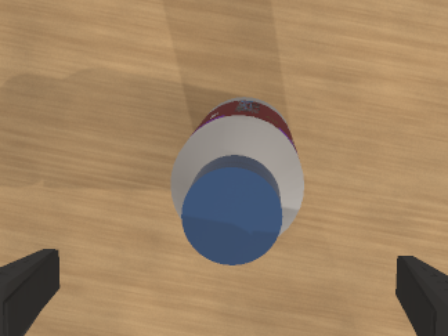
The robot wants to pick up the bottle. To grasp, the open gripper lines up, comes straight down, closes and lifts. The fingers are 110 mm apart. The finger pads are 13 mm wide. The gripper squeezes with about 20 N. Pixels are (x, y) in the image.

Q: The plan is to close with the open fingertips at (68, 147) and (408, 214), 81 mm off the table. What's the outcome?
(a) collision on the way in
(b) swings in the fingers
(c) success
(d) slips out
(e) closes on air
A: c
